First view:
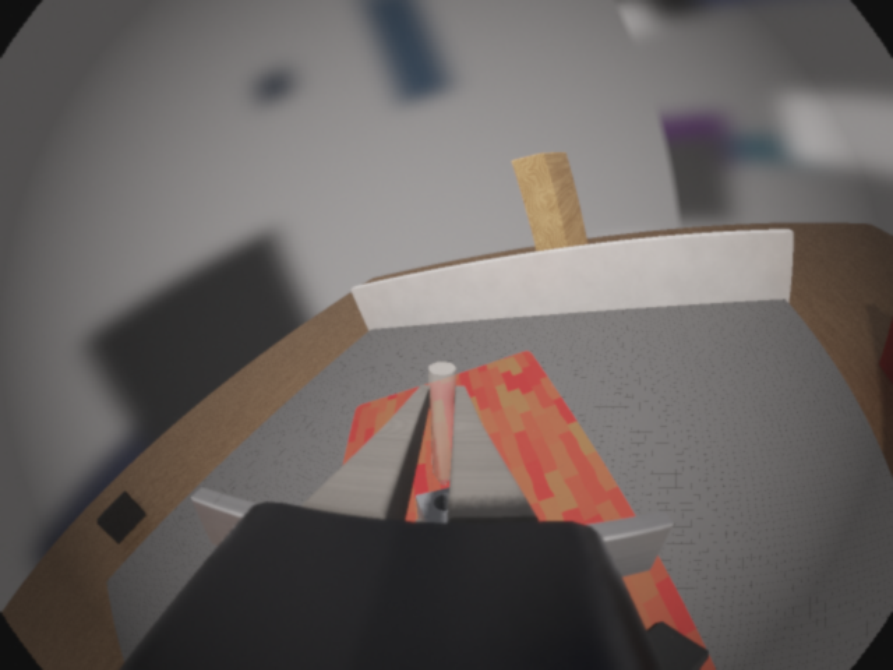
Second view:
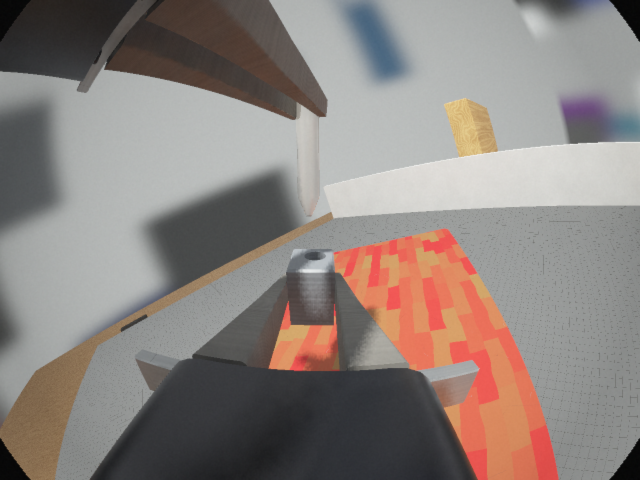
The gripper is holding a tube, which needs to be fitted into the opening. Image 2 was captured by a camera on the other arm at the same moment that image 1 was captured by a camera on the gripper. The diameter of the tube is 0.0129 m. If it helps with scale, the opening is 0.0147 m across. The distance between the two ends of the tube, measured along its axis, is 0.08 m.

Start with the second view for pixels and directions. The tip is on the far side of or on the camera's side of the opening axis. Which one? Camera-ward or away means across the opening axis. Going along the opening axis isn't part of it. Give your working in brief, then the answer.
The second view: tip at [309, 215], opening at [315, 255]
The first view: tip at [443, 483], opening at [444, 502]
Let g be the gap along the axis, d the offset away from the second view's camera, and s the offset to the right in the second view
s ≈ -3.4 mm
In the second view it looks 24.0 mm out along the axis: 0.92 g + 0.4 d = 24.0
In the first view it looks 12.0 mm out along the axis: 0.63 g + 0.72 d + 0.3 s = 12.0
Solving: g = 29.4 mm, d = -7.7 mm
=> camera's side
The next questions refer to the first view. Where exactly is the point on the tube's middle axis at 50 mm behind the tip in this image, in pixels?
[442, 419]
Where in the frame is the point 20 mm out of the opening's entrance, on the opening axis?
[444, 483]
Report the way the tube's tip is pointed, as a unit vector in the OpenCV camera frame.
[0.00, 0.93, 0.37]
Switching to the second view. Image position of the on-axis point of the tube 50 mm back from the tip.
[307, 131]
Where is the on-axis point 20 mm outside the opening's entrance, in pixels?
[314, 227]
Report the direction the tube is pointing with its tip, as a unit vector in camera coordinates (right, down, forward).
[0.01, 0.94, 0.33]
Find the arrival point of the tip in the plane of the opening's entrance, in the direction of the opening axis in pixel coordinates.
[310, 260]
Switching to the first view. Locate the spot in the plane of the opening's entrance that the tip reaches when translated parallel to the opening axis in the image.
[443, 511]
